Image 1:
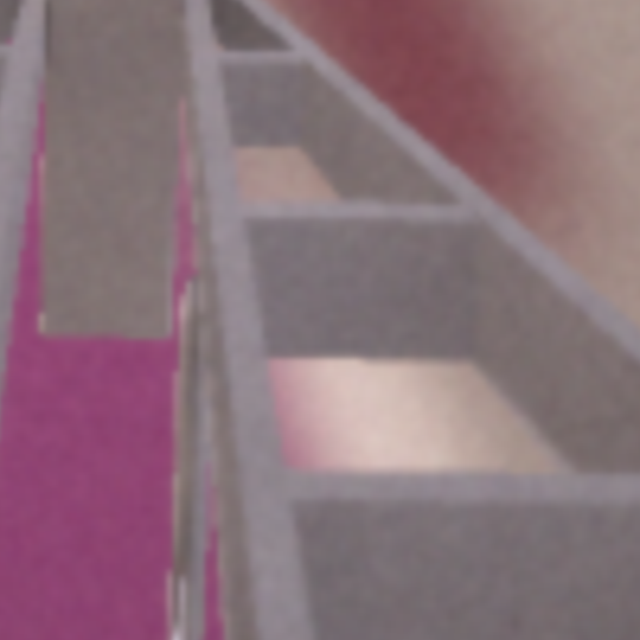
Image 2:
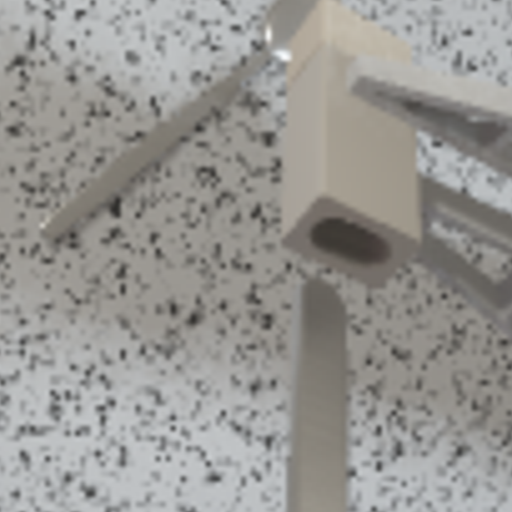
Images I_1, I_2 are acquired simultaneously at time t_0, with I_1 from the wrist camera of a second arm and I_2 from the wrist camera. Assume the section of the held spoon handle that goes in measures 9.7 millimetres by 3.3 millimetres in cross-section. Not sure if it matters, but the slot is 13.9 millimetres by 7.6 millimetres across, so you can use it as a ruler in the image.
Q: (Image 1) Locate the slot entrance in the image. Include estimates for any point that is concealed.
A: [107, 280]
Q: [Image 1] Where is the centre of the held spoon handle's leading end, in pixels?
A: [197, 291]
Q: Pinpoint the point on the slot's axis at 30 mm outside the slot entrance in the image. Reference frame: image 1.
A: [99, 544]
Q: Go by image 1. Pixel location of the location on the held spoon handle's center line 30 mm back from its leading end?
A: [188, 555]
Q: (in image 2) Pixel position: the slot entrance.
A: [351, 244]
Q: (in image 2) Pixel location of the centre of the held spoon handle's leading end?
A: [319, 283]
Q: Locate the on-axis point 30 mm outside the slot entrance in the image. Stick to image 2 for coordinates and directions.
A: [352, 395]
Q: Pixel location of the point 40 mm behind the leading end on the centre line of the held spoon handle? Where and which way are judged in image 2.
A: [318, 493]
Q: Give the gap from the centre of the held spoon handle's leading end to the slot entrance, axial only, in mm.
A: 1.0 mm
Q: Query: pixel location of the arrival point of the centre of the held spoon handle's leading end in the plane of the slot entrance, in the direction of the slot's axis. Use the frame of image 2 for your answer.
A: [319, 279]
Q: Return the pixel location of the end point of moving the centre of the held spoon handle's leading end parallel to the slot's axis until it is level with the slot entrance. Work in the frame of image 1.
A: [197, 282]
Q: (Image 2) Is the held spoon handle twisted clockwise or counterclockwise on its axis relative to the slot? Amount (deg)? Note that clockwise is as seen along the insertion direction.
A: Counterclockwise, 1°
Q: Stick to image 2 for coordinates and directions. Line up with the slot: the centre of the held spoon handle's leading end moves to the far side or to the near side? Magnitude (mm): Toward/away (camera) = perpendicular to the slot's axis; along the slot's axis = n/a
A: Near side, 7.6 mm
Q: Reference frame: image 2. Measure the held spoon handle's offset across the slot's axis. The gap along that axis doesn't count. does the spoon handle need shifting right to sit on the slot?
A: yes
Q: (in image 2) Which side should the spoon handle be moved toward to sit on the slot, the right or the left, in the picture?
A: right
